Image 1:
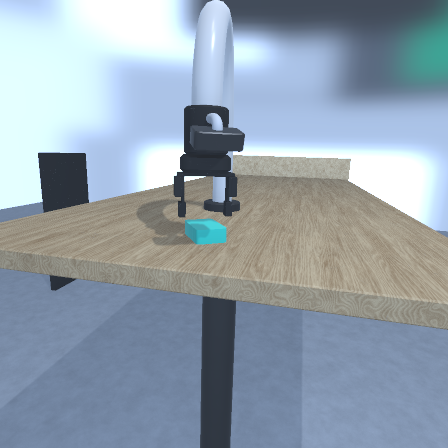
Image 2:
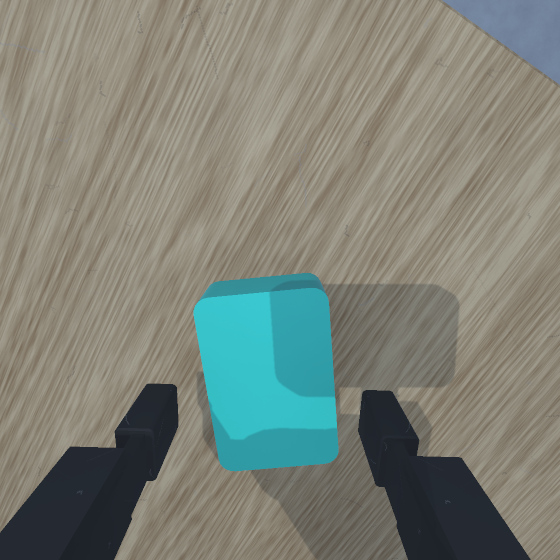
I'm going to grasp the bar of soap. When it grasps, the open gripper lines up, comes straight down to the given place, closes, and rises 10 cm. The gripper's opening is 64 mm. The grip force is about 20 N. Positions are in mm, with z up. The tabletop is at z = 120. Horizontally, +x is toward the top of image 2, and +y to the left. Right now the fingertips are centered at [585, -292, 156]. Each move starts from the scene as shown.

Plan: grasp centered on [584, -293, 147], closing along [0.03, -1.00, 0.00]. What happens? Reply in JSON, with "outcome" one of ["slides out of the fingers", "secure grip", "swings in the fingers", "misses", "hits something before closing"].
{"outcome": "misses"}

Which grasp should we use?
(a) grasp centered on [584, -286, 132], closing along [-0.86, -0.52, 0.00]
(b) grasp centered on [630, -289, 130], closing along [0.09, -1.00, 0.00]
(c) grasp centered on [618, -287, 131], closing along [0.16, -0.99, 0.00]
(c)

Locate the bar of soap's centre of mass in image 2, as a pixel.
[270, 371]

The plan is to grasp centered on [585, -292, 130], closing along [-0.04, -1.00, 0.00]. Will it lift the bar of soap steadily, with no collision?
Yes.

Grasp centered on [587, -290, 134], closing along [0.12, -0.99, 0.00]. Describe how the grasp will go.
It's held firmly, and lifts cleanly.

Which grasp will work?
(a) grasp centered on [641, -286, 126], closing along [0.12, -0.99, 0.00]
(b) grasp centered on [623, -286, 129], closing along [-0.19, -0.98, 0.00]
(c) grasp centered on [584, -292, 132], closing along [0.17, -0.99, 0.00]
(c)

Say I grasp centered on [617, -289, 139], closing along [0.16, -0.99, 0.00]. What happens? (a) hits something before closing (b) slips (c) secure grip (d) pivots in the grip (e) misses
c

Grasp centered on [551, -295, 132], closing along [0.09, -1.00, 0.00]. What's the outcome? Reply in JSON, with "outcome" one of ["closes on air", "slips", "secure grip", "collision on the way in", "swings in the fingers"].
{"outcome": "secure grip"}
